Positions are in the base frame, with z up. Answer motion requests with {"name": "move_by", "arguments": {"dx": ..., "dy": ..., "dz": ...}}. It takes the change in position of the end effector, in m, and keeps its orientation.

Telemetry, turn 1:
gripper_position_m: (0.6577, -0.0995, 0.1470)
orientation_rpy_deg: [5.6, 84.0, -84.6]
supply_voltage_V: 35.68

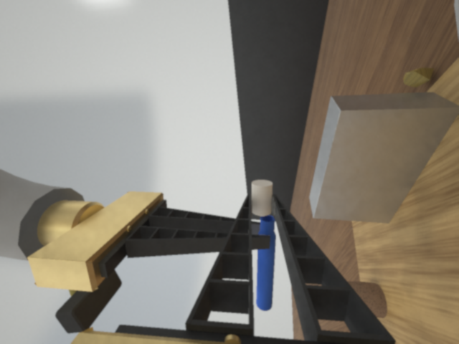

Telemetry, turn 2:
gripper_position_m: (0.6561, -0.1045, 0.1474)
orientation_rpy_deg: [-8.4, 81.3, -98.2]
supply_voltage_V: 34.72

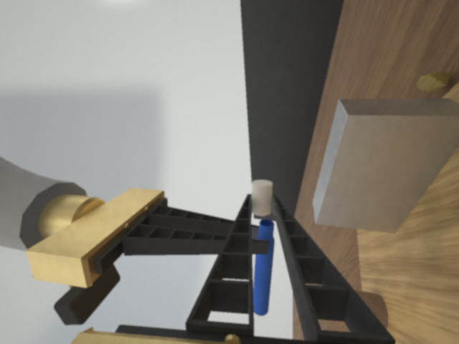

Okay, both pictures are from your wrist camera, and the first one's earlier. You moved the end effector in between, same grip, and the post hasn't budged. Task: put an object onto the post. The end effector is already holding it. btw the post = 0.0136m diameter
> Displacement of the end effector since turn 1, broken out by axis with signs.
(-0.0016, -0.0050, 0.0004)
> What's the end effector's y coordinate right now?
-0.1045
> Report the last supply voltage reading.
34.72 V
